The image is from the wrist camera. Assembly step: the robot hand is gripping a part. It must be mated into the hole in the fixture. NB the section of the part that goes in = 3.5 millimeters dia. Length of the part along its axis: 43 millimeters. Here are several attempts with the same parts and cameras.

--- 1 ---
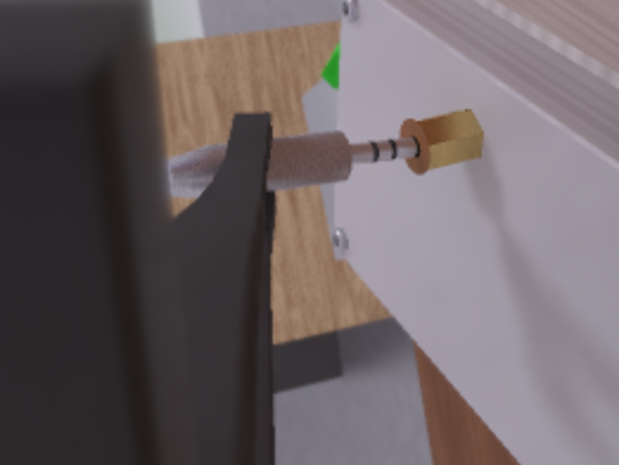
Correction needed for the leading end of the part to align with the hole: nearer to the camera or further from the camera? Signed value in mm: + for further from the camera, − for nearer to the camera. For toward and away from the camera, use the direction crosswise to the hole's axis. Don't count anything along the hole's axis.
0.1
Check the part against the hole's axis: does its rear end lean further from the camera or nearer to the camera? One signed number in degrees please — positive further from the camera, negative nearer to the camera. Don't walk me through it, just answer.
-3

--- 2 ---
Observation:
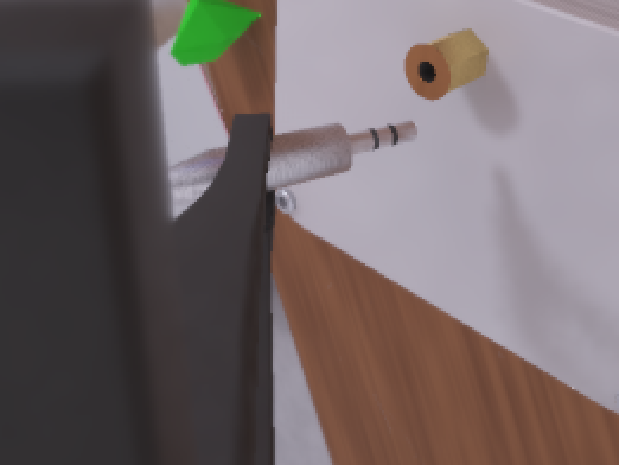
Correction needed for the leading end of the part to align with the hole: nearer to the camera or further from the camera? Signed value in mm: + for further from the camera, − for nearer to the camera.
-5.1
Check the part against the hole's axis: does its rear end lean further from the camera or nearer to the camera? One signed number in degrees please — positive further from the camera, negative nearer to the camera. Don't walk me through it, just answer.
15

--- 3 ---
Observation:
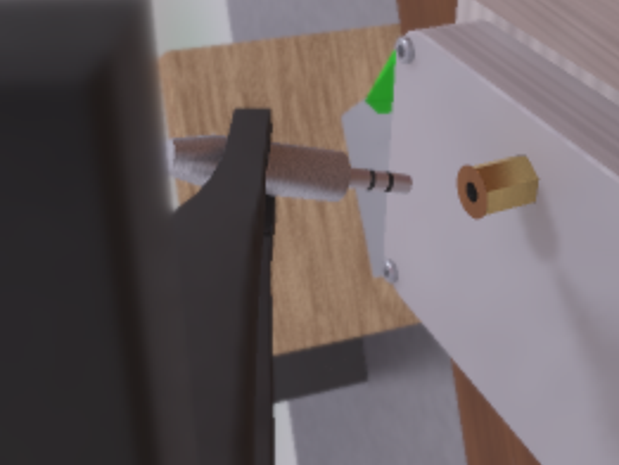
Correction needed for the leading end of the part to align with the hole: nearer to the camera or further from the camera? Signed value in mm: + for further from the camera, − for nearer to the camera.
0.9
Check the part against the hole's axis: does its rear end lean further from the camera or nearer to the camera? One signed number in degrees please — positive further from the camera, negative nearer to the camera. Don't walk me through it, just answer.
-9

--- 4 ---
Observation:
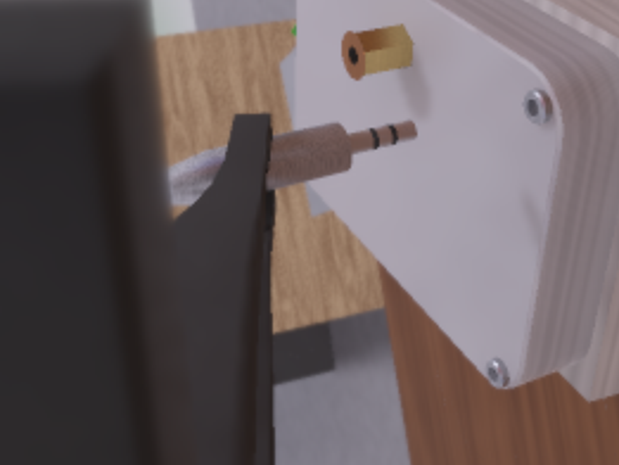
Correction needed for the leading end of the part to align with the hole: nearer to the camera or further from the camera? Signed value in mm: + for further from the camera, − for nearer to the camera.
27.4
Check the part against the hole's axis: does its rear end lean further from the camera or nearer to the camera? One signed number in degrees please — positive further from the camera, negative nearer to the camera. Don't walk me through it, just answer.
0

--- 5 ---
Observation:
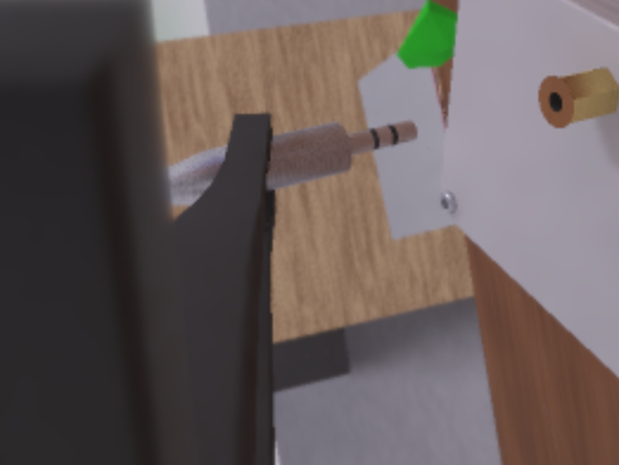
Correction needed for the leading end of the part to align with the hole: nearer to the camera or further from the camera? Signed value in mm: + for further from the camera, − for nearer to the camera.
0.2
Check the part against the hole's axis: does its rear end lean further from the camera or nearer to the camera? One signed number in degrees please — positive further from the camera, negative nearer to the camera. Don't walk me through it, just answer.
0

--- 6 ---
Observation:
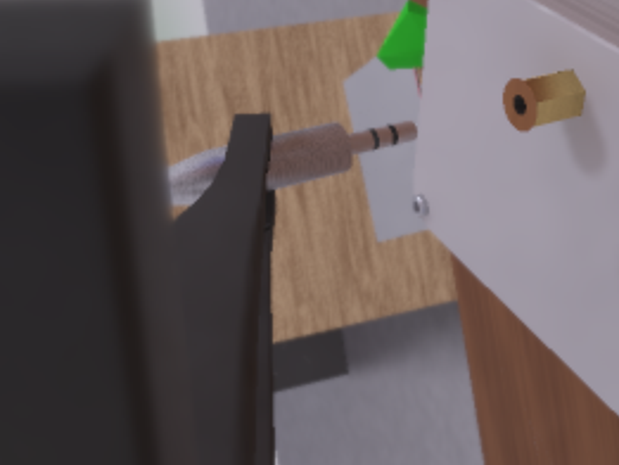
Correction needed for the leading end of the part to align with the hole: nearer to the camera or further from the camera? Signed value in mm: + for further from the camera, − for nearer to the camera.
0.0
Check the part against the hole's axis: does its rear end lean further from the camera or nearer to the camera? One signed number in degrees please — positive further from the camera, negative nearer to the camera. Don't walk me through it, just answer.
0

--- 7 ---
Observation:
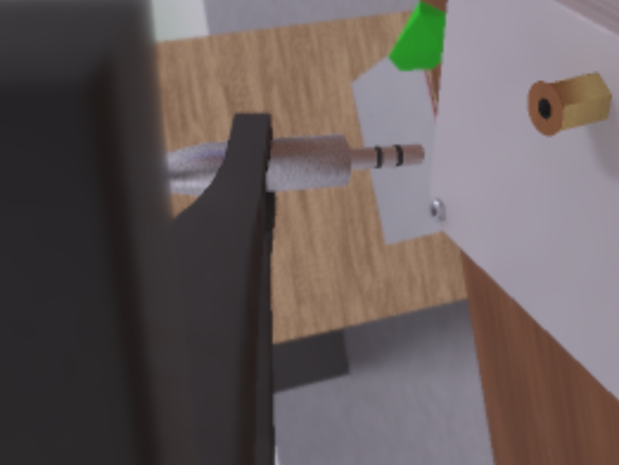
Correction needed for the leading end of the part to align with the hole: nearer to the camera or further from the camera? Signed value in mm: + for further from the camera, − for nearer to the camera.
-1.8
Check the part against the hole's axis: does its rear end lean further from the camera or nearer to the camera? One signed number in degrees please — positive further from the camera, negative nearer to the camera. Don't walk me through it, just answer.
5

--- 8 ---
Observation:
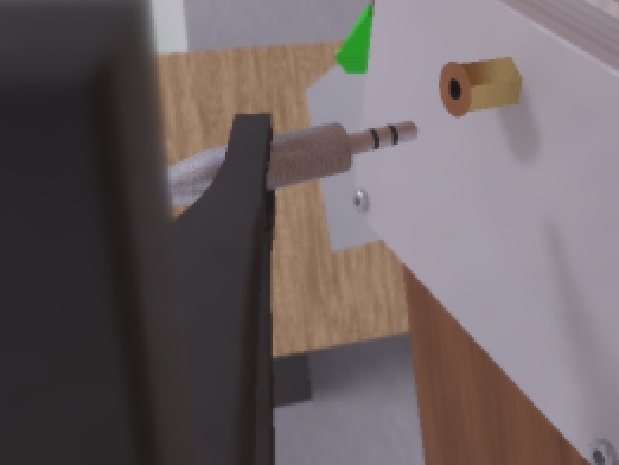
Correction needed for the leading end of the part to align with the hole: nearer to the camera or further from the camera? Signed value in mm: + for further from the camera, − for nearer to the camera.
1.6
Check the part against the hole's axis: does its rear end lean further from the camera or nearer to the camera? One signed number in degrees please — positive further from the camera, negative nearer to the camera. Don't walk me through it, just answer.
1
